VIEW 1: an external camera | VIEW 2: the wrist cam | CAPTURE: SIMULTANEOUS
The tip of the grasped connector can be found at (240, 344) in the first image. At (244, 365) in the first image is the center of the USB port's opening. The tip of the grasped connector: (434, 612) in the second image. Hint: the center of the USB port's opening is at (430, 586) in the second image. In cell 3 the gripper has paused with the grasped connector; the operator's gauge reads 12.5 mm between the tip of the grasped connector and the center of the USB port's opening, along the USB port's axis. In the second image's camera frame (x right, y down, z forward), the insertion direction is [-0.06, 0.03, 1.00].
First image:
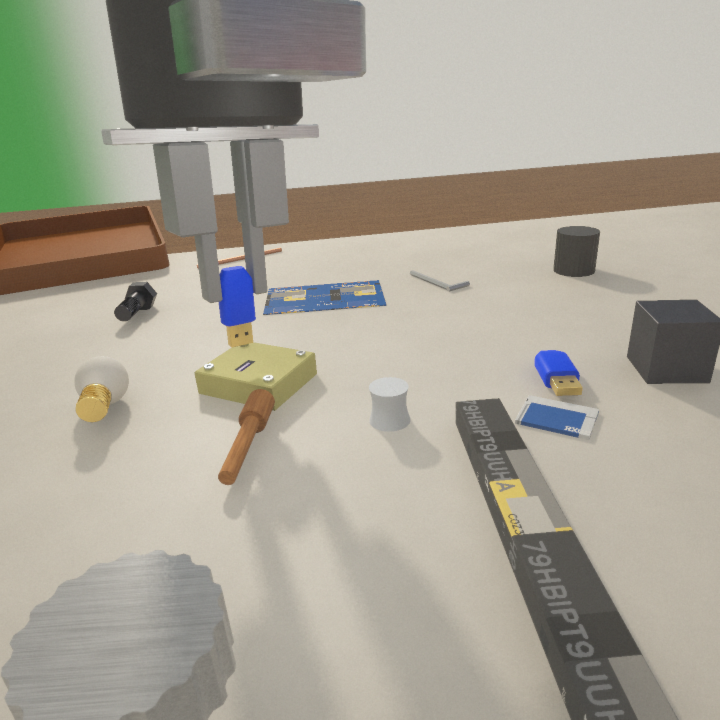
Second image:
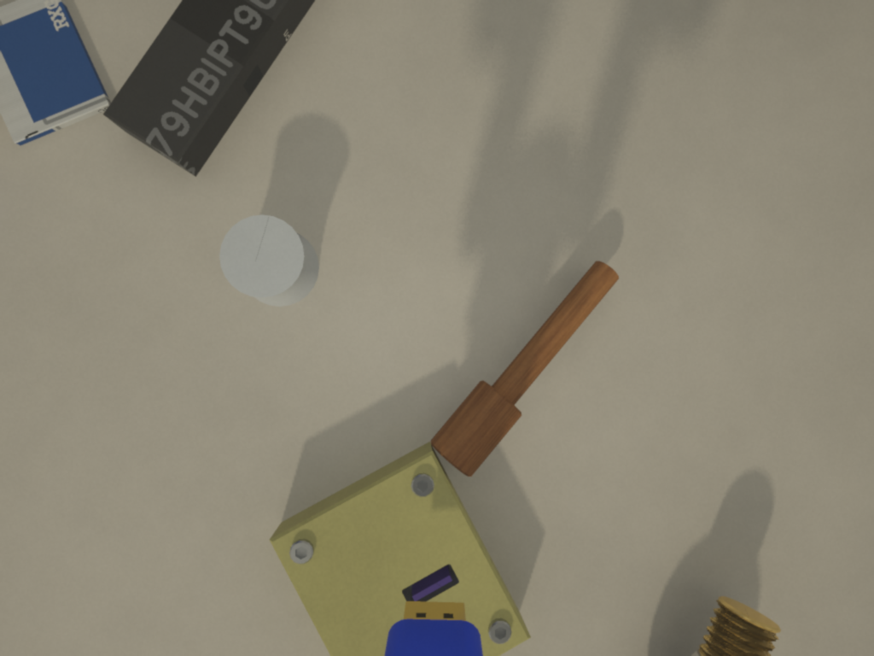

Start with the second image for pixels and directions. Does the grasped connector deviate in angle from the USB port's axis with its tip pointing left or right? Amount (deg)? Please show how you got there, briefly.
Tip at (434, 612)
10 mm back along its center line: (434, 639)
If it were straight, that would be at (437, 637)
The difference has a component of 3.9 px left
At about 5.4 px/mm, that's 3.9 / 5.4 = 0.7 mm
Its back end leans asin(0.7 / 10) = 4° that way, so its tip points right
So: right, 4 degrees

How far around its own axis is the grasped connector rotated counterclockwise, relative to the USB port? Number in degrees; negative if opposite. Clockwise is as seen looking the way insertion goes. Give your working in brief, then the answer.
Across its tip, its midline runs from (405, 611) to (464, 613)
Matched to the USB port, that would run from (408, 626) to (460, 598)
So it's rolled about 29° clockwise
So: -29

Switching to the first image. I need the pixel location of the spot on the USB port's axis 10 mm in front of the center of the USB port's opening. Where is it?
(242, 348)

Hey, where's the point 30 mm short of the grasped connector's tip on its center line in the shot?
(234, 286)

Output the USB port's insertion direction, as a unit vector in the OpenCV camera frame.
[0.06, 0.89, 0.44]

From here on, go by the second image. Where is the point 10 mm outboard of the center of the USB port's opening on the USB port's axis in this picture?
(433, 606)

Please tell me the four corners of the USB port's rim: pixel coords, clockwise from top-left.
(400, 590), (449, 563), (460, 582), (411, 610)

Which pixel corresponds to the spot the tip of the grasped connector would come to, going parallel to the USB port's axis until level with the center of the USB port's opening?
(431, 586)

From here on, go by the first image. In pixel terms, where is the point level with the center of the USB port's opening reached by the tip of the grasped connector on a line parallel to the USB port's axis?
(244, 365)
